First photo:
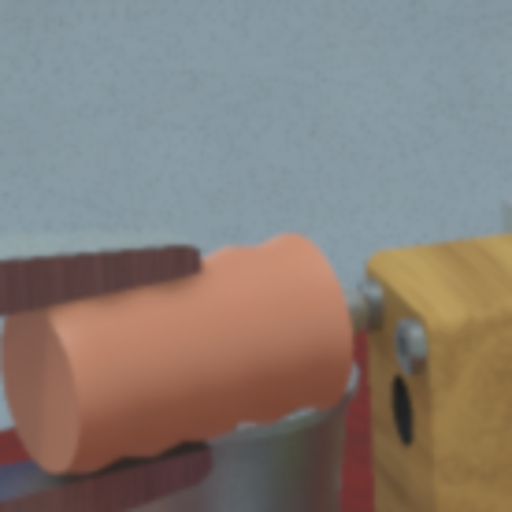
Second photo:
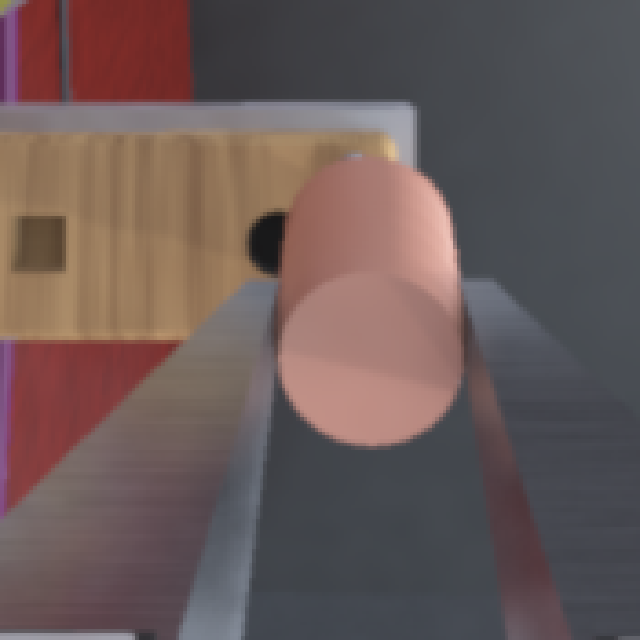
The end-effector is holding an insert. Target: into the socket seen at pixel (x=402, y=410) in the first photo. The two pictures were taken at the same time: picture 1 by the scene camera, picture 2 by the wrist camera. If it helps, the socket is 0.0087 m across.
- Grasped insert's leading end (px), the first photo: (358, 308)
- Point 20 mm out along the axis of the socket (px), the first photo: (238, 435)
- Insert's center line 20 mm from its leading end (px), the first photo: (211, 344)
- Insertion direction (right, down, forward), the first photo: [0.96, -0.10, 0.26]
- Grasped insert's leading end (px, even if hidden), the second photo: (367, 214)
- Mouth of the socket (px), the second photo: (278, 244)
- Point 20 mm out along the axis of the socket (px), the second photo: (269, 261)
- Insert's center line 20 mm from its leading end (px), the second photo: (368, 275)
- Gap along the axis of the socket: 3.7 mm
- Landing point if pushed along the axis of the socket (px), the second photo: (367, 212)
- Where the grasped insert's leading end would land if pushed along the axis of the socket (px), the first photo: (387, 304)
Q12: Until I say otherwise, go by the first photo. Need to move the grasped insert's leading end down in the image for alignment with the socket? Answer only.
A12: Yes
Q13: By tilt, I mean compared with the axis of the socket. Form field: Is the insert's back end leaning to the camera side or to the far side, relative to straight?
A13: The back end leans 15° to the camera side.
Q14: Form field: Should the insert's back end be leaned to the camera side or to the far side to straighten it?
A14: The back end should be leaned 15° to the far side.
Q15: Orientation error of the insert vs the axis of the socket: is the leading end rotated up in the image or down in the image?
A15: Up
